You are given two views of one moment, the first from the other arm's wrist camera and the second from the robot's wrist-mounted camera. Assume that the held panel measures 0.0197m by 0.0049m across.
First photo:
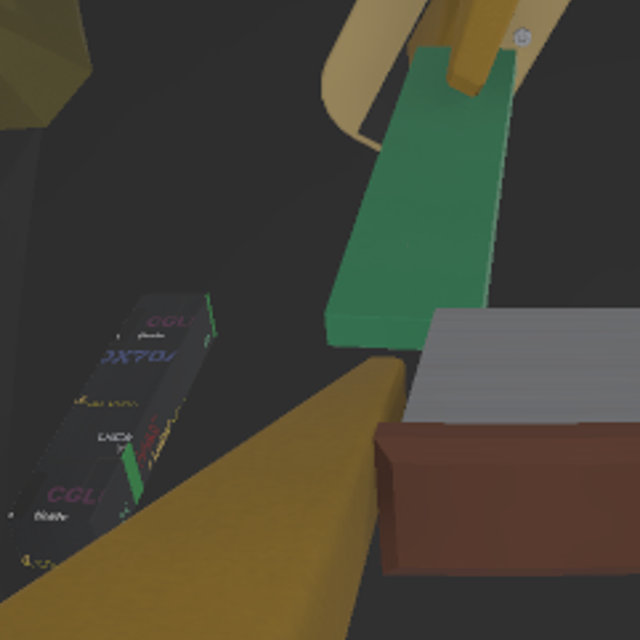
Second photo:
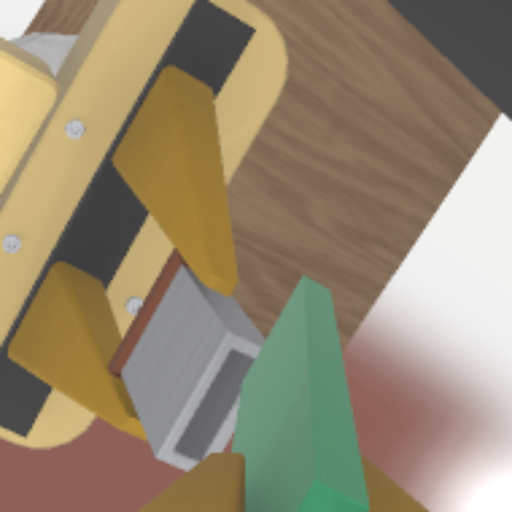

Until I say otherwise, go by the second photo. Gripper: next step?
Tilt the held panel's rear end 16° right and 8° toward the bottom of the picture, pivoting on its tip. Shift the held panel 10.2 mm left and 14.1 mm toward the bottom of the picture. Then push it straight in.
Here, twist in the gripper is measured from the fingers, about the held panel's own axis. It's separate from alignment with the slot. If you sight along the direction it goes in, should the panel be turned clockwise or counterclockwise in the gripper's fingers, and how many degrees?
Counterclockwise, 28 degrees
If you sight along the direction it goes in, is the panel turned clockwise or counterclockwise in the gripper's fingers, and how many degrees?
Clockwise, 28 degrees
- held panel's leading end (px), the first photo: [402, 334]
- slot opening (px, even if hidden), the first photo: [540, 348]
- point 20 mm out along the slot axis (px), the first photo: [539, 302]
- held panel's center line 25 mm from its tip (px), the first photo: [425, 235]
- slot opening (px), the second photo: [216, 407]
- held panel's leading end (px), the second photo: [285, 336]
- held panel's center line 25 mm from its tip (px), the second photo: [285, 376]
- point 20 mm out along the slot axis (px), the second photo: [246, 458]
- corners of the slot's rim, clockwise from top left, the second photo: [232, 349], [259, 362], [200, 463], [173, 451]
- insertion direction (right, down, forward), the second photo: [-0.36, -0.24, 0.90]
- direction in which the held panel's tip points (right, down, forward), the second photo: [-0.09, -0.12, 0.99]
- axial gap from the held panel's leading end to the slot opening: 7.9 mm
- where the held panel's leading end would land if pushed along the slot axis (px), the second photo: [272, 319]
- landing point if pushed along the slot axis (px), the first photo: [395, 354]
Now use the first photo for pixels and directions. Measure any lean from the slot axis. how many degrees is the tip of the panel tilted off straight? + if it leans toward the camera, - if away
-18°
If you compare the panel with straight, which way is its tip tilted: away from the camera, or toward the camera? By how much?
Away from the camera, 18 degrees
